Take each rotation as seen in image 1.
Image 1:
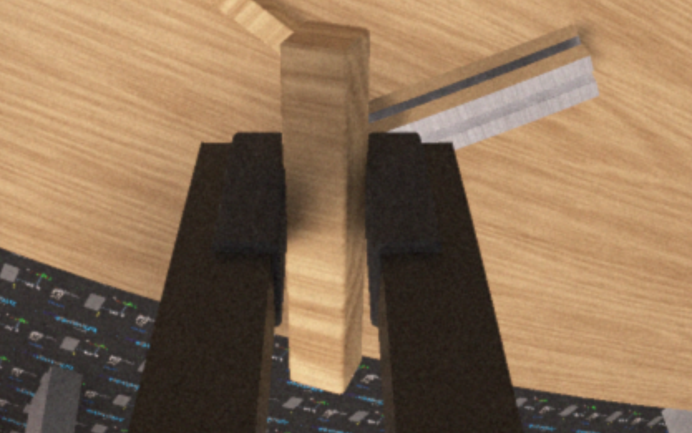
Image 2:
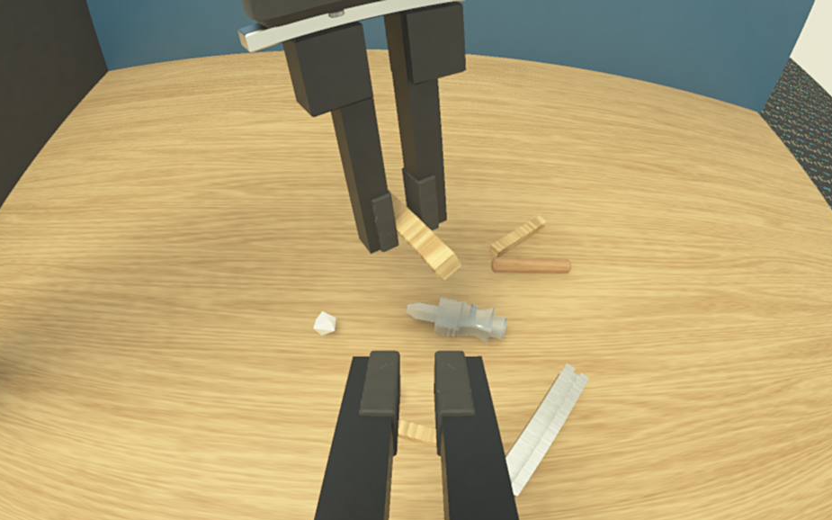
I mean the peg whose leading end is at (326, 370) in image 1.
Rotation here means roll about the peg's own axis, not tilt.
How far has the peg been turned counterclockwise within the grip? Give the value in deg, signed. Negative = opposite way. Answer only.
-22.0
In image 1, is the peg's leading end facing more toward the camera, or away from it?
Away
